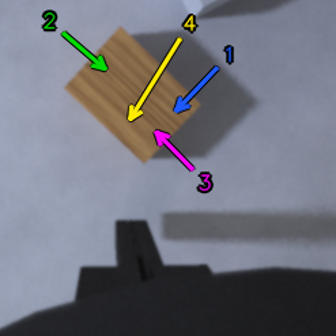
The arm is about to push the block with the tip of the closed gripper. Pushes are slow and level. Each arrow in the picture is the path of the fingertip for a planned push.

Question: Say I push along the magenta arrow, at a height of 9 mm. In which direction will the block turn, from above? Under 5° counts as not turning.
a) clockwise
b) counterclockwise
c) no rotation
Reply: c
